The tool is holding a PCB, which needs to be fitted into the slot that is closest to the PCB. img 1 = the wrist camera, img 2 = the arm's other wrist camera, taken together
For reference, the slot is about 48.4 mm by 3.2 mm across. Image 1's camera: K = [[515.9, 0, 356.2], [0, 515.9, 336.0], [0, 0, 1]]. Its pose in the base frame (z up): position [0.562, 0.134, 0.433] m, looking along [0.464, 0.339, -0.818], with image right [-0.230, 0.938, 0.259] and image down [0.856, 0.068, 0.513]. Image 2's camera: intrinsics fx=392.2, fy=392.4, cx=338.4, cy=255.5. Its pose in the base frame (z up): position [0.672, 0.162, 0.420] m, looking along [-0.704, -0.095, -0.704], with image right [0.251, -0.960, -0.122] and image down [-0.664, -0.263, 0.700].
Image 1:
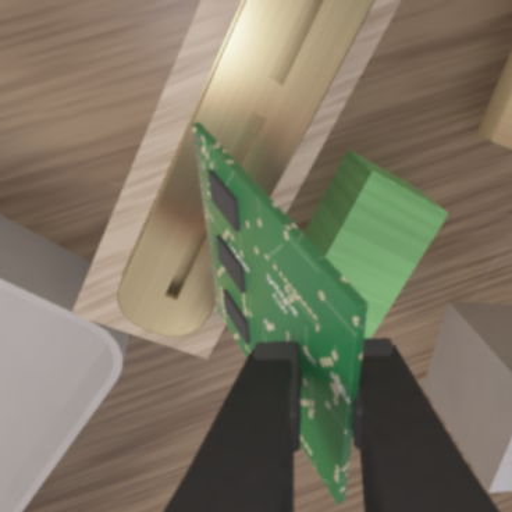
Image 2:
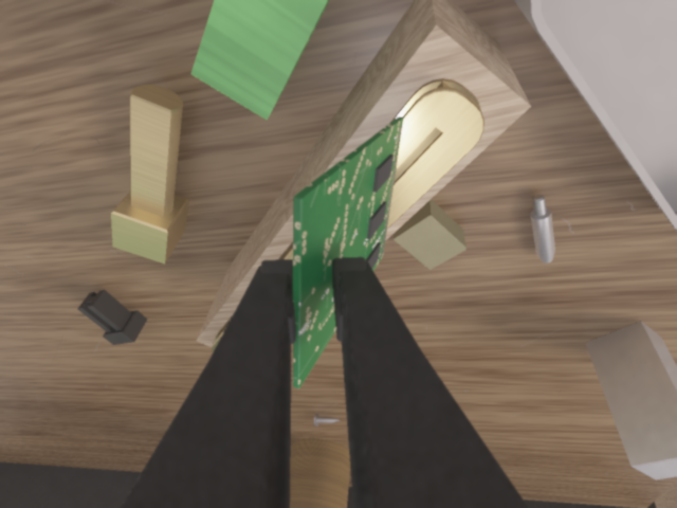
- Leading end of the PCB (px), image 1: (209, 228)
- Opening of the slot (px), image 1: (212, 212)
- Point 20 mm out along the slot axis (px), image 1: (215, 244)
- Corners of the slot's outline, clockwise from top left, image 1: (252, 111), (266, 119), (177, 300), (164, 295)
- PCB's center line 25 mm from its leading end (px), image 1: (254, 291)
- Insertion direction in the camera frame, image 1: [-0.26, -0.51, 0.82]
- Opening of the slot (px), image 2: (387, 185)
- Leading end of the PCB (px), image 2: (390, 193)
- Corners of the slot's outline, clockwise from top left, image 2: (435, 126), (443, 133), (349, 231), (342, 227)
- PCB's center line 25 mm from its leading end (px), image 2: (362, 227)
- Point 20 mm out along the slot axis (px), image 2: (385, 224)
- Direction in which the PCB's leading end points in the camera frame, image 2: [0.40, -0.49, 0.78]
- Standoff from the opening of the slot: 6.3 mm
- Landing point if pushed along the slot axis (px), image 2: (390, 181)
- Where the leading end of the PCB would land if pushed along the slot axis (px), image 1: (209, 219)
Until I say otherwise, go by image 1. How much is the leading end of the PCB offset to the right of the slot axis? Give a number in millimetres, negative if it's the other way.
-0.8
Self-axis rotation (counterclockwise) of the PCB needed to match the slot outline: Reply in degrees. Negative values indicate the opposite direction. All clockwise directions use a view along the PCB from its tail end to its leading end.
-32
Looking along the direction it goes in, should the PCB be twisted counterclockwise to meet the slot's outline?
No.
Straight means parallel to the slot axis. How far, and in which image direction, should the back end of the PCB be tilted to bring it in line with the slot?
17° to the left
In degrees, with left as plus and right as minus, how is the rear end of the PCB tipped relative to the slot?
-17°
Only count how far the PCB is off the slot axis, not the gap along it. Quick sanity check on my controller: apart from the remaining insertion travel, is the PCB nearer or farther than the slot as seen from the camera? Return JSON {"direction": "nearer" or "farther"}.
{"direction": "farther"}
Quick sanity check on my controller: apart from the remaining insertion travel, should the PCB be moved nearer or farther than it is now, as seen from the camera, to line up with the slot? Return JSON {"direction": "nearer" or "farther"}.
{"direction": "nearer"}
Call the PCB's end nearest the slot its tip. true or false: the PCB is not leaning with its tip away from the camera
true
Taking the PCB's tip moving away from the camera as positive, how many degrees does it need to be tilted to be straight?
11°
